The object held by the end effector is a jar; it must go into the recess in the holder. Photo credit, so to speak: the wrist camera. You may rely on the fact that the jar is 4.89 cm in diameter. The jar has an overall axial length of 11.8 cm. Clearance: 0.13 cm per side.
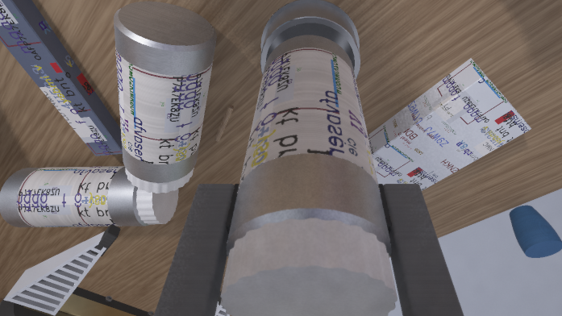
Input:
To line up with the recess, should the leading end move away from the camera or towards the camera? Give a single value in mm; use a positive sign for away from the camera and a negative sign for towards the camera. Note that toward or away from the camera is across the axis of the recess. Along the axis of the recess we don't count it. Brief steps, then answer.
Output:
Leading end at (308, 76), recess at (310, 66)
Gap along the axis ≈ 11.9 mm
Pushed straight in, it lands at (308, 65)
Its miss has a component of 1.2 px towards the camera
Scale that way ≈ 1.55 px/mm
Offset = 1.2 / 1.55 = 0.8 mm
So: 0.8
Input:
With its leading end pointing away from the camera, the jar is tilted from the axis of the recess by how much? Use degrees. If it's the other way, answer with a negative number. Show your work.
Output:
Leading end at (308, 76)
50 mm back along its center line: (308, 136)
If it were straight, that would be at (308, 136)
The difference has a component of 0.0 px away from the camera
At about 1.74 px/mm, that's 0.0 / 1.74 = 0.0 mm
Its rear end leans asin(0.0 / 50) = 0° that way
So: 0
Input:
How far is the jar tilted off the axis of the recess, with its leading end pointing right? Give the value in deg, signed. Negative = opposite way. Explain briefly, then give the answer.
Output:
Leading end at (308, 76)
50 mm back along its center line: (308, 136)
If it were straight, that would be at (308, 136)
The difference has a component of 0.0 px right
At about 2.32 px/mm, that's 0.0 / 2.32 = 0.0 mm
Its rear end leans asin(0.0 / 50) = 0° that way
So: 0
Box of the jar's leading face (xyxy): [268, 37, 349, 109]
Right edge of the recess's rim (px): (354, 66)
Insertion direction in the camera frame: [0.00, -0.67, 0.75]
